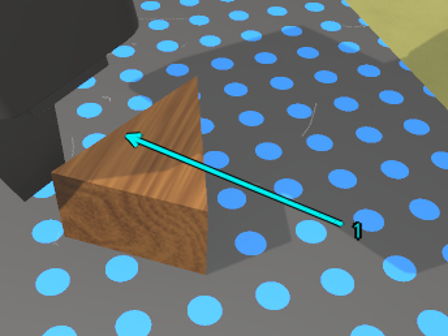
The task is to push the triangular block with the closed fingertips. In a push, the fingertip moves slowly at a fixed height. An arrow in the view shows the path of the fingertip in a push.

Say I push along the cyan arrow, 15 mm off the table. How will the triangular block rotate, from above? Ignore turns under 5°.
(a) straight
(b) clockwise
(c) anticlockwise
c
